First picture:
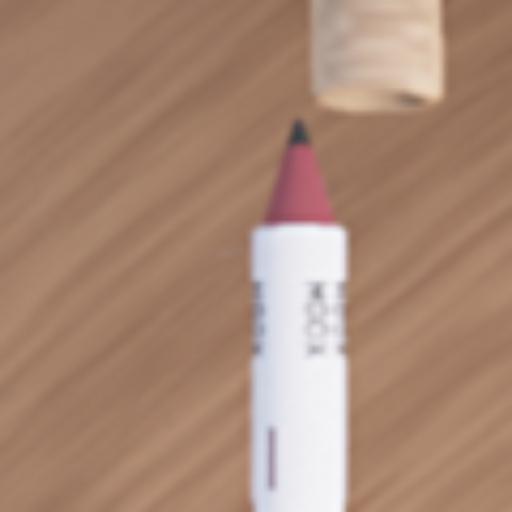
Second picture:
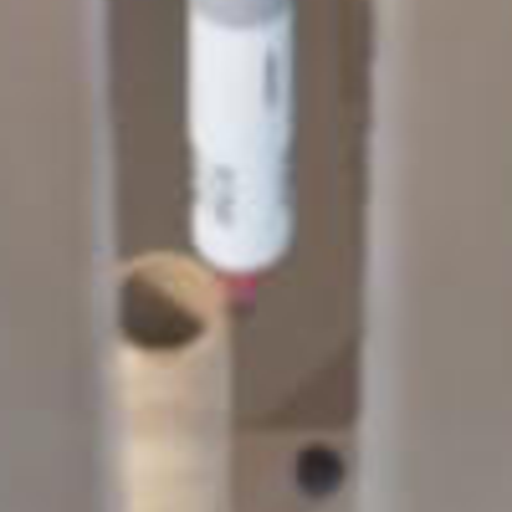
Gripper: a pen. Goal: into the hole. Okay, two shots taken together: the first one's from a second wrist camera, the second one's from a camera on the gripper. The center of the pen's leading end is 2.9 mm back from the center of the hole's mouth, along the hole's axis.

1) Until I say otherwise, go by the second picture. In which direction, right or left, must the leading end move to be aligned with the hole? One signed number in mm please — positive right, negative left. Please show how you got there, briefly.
Leading end at (242, 314), hole at (162, 305)
Gap along the axis ≈ 2.9 mm
Pushed straight in, it lands at (242, 335)
Its miss has a component of 79.1 px right
Scale that way ≈ 10.36 px/mm
Offset = 79.1 / 10.36 = 7.6 mm
So: -7.6

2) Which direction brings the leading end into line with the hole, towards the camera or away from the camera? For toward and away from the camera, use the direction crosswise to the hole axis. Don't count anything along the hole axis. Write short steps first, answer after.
The second picture: leading end at (242, 314), hole at (162, 305)
The first picture: leading end at (298, 120), hole at (376, 100)
Let g be the gap along the axis, d the offset away from the second picture's camera, and s the offset to the right in the second picture
s ≈ 7.6 mm
In the second picture it looks -1.1 mm out along the axis: 0.64 g + 0.77 d - 0.02 s = -1.1
In the first picture it looks 2.0 mm out along the axis: 0.98 g + 0.2 d - 0.01 s = 2.0
Solving: g = 2.9 mm, d = -3.6 mm
So: away
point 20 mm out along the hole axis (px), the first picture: (375, 292)
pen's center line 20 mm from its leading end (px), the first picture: (298, 319)
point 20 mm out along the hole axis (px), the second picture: (158, 154)
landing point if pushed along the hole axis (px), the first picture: (298, 92)
